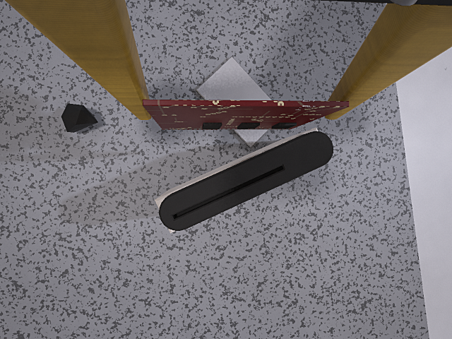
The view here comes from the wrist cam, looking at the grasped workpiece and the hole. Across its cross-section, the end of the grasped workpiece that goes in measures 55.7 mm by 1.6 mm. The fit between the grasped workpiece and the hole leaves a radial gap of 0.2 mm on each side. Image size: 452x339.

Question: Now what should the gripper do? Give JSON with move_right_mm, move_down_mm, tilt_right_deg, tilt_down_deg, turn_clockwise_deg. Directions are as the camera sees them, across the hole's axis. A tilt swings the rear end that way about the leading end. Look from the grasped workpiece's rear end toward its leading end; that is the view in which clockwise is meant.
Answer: {"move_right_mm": 1.2, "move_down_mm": 28.4, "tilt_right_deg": -1, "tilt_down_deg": 0, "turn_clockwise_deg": -23}
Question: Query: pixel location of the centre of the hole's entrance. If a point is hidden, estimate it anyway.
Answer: (229, 192)
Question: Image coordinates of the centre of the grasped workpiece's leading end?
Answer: (228, 127)
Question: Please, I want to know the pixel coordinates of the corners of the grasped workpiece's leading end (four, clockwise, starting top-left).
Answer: (164, 126), (288, 125), (288, 129), (164, 130)
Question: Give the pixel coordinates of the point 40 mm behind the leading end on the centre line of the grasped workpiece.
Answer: (244, 110)
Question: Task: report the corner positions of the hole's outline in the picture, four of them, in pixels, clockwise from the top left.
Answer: (173, 215), (281, 165), (283, 169), (174, 219)
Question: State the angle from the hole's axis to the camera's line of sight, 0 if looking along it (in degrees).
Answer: 8°
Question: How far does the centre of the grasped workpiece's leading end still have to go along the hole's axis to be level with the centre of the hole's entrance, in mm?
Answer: Unclear from nearly end-on: about 0 to 9 mm. A side view would settle it.
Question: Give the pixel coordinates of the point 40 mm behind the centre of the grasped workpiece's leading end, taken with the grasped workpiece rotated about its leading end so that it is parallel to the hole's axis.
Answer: (242, 108)
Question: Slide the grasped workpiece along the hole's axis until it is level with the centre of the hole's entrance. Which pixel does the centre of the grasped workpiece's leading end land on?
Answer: (226, 130)
